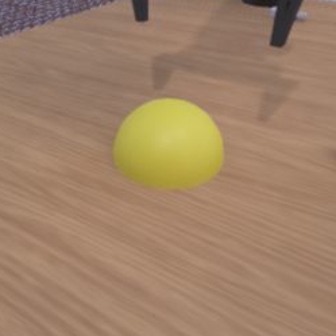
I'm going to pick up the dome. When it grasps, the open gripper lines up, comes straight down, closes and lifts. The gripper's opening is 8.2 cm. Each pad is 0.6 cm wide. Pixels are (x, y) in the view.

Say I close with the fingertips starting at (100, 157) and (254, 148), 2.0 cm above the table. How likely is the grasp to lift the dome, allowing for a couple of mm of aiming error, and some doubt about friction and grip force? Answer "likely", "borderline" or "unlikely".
unlikely
